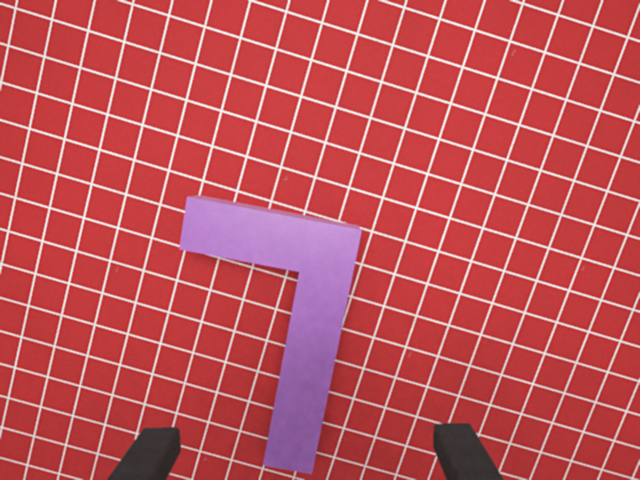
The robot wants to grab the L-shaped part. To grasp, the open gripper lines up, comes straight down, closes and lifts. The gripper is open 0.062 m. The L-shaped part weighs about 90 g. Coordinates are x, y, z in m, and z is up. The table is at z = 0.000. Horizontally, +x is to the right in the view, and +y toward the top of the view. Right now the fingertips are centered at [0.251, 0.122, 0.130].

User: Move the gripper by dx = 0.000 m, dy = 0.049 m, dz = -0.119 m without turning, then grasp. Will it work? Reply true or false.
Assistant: false
